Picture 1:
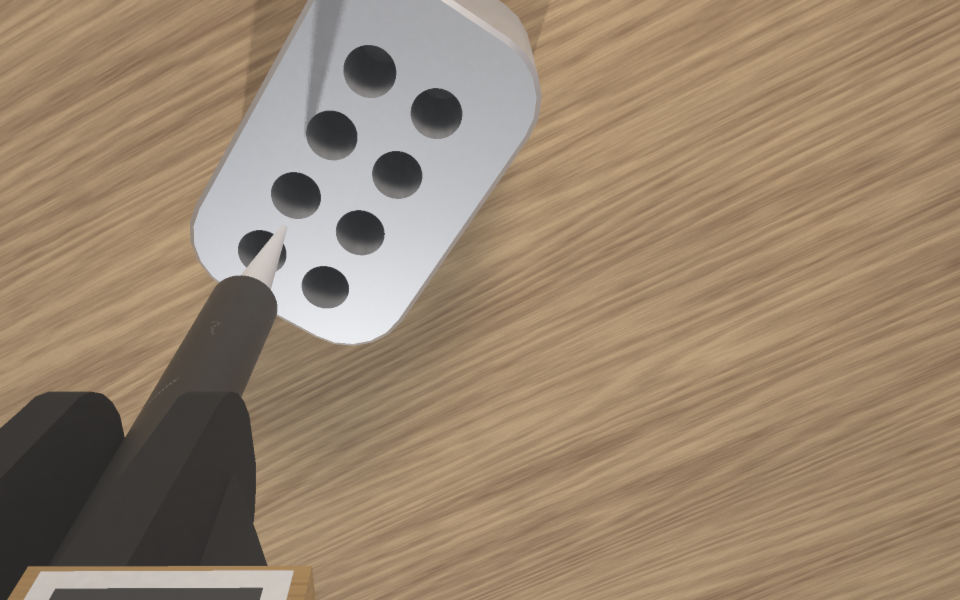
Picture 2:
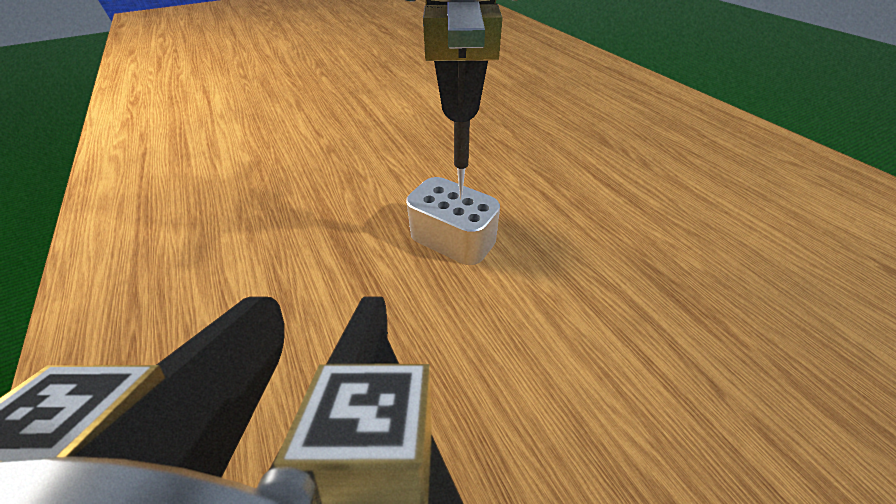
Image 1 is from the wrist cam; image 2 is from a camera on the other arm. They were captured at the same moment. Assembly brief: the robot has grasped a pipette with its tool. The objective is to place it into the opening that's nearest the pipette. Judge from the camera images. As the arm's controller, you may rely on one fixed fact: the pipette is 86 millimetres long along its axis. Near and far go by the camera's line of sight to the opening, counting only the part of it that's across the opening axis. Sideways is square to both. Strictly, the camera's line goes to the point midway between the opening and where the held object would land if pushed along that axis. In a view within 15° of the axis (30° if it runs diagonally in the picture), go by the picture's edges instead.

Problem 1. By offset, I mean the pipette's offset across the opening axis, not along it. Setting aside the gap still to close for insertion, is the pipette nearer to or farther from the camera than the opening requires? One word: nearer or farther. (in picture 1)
farther
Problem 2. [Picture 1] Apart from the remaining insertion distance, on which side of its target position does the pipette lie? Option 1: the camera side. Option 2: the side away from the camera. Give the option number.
2
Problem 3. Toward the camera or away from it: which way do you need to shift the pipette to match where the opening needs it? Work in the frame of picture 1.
Toward
